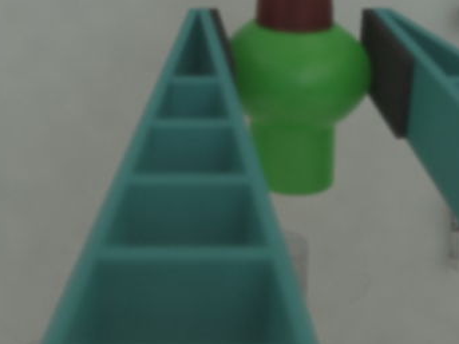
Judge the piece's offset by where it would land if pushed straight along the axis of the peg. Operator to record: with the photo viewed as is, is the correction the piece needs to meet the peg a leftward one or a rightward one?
Leftward
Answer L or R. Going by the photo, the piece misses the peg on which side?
R
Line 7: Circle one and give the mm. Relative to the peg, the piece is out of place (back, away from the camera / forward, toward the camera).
Forward, toward the camera, 10 mm
